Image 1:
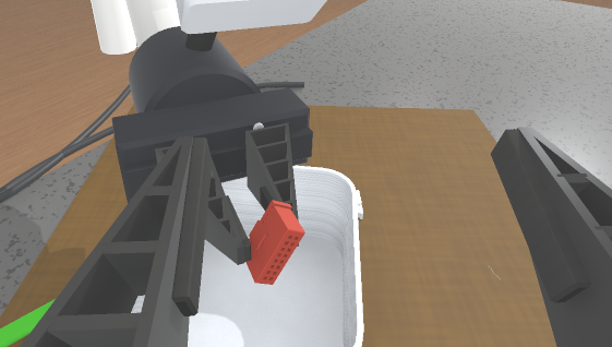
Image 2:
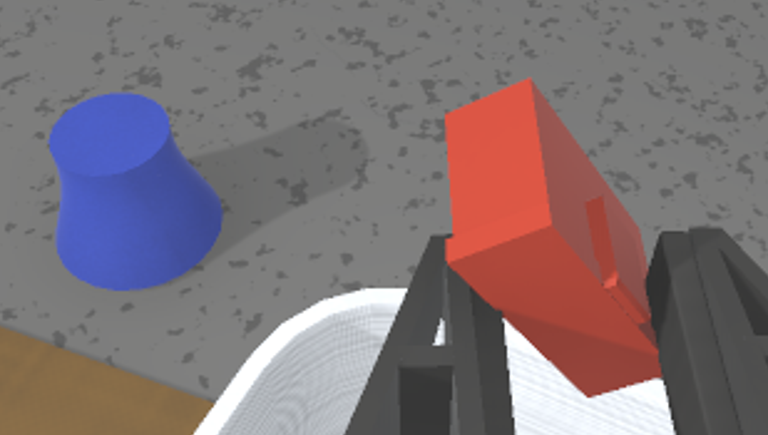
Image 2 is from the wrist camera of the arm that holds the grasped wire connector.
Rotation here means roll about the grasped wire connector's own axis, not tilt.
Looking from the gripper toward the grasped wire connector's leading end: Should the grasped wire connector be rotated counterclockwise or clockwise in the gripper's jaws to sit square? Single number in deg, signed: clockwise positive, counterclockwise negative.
31
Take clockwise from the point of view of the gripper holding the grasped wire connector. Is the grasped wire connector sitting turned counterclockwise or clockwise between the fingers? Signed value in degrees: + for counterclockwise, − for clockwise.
31
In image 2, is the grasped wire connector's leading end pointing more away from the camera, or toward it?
away
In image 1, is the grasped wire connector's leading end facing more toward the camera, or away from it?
toward
